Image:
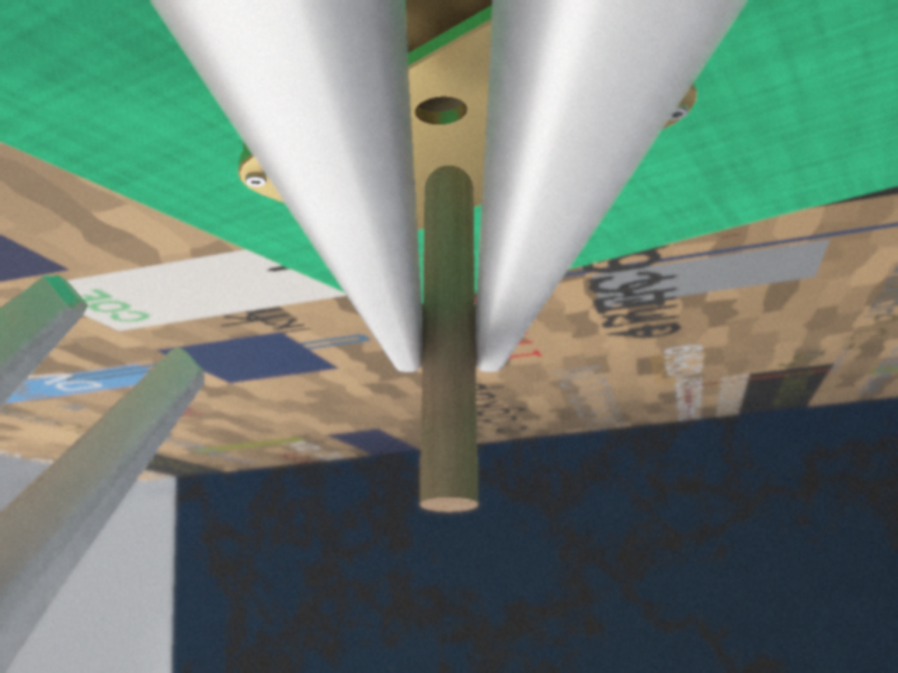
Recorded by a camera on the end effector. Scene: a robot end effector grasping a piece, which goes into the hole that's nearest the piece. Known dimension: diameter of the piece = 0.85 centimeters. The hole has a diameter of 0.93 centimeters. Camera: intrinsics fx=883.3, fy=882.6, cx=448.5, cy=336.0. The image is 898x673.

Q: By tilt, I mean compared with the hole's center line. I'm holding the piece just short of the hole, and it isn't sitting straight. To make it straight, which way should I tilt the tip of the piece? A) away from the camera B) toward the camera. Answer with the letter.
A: B

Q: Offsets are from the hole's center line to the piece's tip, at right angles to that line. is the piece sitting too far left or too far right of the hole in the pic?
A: too far right

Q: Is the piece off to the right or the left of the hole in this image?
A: The right

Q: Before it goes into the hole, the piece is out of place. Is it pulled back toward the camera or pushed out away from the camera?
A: Pushed out

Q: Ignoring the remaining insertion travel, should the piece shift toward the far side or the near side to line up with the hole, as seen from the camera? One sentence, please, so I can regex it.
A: It should shift toward the near side.

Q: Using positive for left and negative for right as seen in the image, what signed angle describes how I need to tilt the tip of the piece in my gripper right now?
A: 4°

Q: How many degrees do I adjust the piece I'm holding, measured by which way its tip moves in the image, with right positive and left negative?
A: -4°

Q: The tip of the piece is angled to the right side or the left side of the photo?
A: It is angled to the right side.
